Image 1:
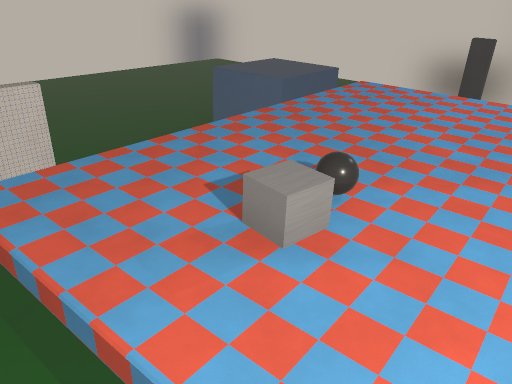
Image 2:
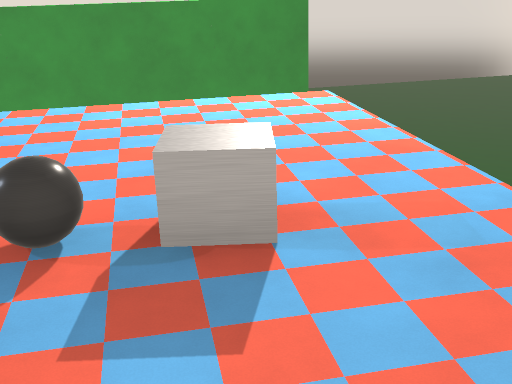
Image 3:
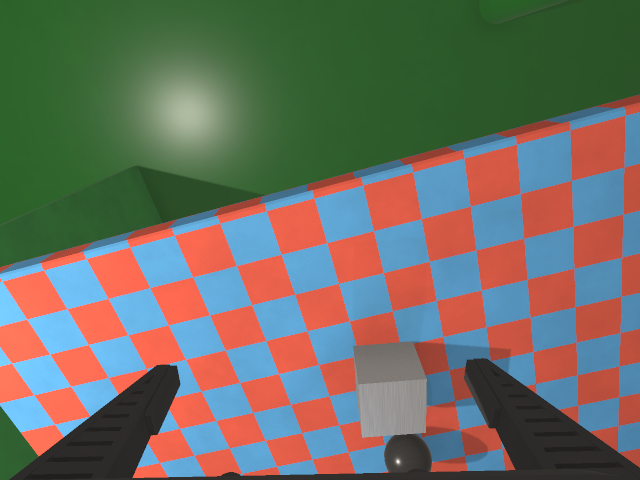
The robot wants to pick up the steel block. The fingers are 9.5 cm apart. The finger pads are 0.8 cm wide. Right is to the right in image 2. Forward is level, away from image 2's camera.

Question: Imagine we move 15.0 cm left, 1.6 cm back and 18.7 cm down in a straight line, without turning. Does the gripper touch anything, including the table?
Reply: Yes.
